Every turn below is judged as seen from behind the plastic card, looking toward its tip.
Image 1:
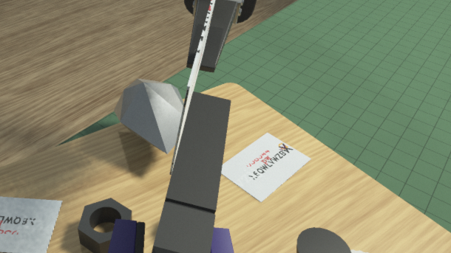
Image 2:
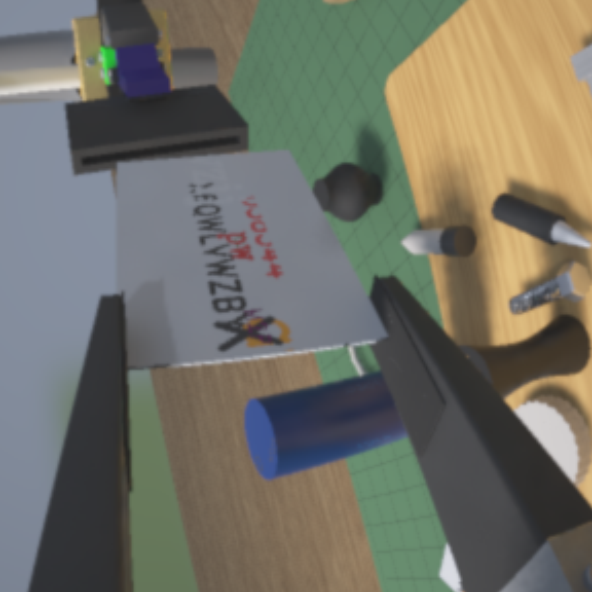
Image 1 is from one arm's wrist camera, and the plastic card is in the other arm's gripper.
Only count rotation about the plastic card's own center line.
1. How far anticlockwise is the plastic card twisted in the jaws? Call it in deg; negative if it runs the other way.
3
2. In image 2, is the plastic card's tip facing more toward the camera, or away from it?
Away
